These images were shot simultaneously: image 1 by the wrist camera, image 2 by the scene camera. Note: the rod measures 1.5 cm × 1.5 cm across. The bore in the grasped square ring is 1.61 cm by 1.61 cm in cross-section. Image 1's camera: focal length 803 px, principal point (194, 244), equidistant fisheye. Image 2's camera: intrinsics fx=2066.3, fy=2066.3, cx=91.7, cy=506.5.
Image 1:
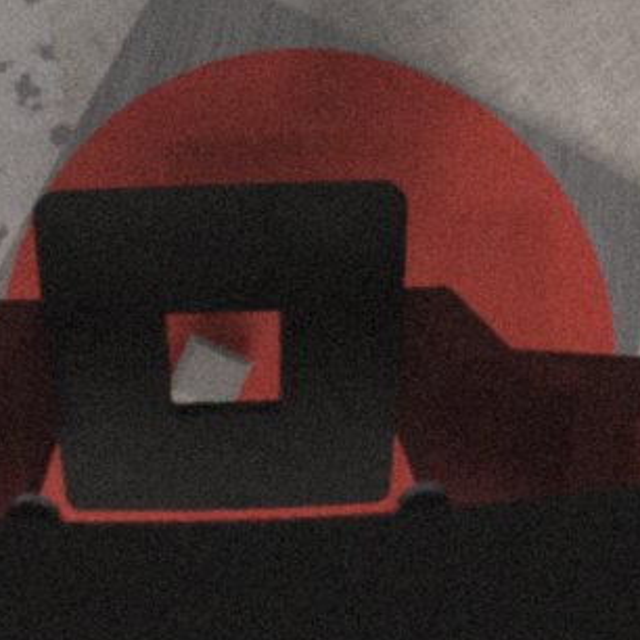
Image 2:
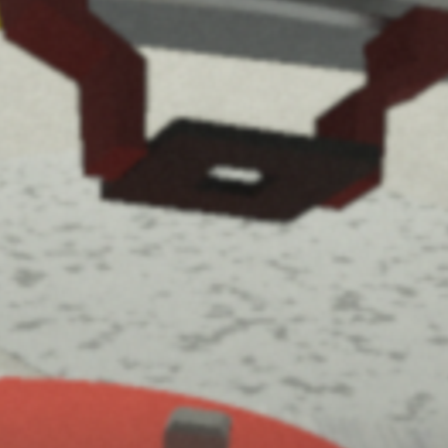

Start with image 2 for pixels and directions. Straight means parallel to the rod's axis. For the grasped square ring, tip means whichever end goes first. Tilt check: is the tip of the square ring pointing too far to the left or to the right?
right
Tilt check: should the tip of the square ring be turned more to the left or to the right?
left
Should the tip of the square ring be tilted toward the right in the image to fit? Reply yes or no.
no
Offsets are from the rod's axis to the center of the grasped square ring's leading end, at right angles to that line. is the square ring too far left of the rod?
no
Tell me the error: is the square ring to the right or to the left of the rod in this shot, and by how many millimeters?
To the right, 2.8 millimeters
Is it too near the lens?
No
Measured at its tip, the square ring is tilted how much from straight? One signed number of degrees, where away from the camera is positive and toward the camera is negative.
-31°
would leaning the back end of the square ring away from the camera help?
no
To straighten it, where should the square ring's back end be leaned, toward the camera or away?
It should be leaned toward the camera.
